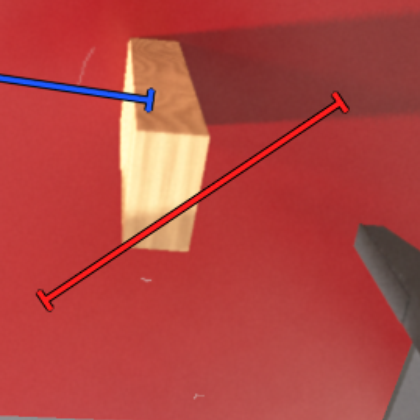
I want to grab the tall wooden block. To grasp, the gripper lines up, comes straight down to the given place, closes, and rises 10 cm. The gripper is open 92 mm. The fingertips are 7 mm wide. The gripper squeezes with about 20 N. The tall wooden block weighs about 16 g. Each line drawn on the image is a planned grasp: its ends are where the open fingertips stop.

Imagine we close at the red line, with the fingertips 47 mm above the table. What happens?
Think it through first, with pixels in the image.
Open fingertips: [44, 300] and [340, 102]
Way in: clear.
The fingers overlap it by 15 mm from their tips.
They meet a corner or a slope.
That's too steep for friction to hold.
Answer: It slips out as the fingers close.
